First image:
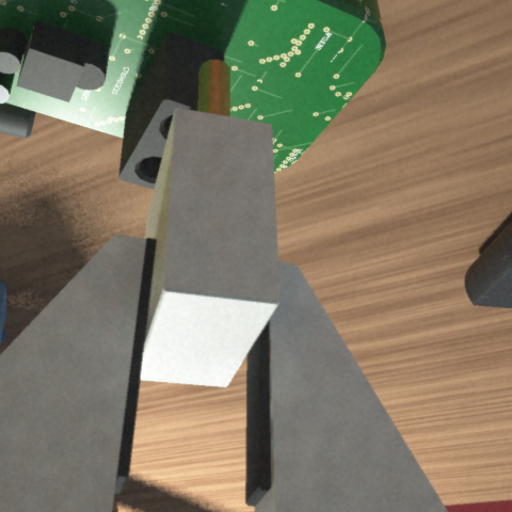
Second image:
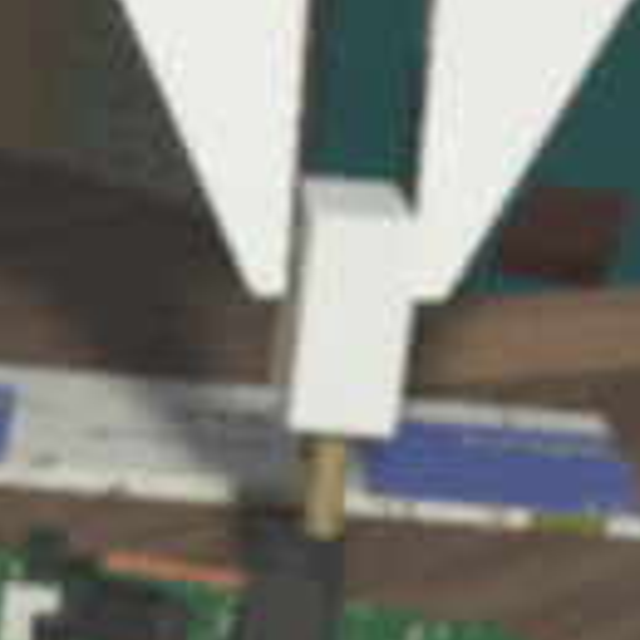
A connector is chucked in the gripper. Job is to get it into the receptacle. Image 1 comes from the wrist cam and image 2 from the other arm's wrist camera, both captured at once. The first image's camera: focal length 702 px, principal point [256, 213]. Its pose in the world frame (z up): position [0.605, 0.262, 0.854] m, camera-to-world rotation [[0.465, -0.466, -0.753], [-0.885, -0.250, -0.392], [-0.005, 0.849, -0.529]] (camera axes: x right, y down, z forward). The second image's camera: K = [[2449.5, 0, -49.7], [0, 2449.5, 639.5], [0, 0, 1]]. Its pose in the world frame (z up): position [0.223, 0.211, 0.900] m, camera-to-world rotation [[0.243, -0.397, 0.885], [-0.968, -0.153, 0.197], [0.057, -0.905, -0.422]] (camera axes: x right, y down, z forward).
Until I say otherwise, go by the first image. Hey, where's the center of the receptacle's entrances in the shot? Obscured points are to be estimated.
[169, 150]

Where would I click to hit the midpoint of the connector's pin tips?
[206, 98]

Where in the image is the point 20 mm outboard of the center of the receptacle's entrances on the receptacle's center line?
[163, 248]

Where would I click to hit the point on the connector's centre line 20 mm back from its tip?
[203, 200]

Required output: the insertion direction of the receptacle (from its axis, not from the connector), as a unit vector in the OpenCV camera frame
[-0.03, -0.81, 0.58]

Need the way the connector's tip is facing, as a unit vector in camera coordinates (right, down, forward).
[-0.02, -0.81, 0.58]

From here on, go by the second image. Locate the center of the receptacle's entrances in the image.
[299, 549]

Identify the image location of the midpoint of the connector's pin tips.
[315, 516]

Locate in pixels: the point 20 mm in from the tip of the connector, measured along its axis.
[334, 368]

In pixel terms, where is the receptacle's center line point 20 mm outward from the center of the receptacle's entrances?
[319, 396]

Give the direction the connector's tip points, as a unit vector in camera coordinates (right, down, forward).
[-0.07, 0.93, 0.36]

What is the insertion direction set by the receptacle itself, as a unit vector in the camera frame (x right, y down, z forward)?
[-0.07, 0.93, 0.36]

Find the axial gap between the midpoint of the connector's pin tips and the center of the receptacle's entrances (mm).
0.2

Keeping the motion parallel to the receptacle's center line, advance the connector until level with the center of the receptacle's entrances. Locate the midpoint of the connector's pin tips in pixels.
[315, 517]

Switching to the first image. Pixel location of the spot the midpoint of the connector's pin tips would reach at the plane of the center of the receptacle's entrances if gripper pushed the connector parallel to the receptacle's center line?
[206, 98]

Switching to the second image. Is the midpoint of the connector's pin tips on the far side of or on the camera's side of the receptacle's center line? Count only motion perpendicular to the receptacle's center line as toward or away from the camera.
far side

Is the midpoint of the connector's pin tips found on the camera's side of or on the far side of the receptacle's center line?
far side

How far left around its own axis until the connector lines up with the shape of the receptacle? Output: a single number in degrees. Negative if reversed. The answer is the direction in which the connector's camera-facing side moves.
12

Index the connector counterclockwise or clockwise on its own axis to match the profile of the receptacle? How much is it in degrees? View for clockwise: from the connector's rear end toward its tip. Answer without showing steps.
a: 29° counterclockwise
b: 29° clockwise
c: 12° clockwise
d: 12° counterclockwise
c

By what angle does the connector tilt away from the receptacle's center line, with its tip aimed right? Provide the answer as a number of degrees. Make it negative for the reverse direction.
0

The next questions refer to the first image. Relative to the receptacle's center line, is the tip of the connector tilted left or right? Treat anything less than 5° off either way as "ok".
ok
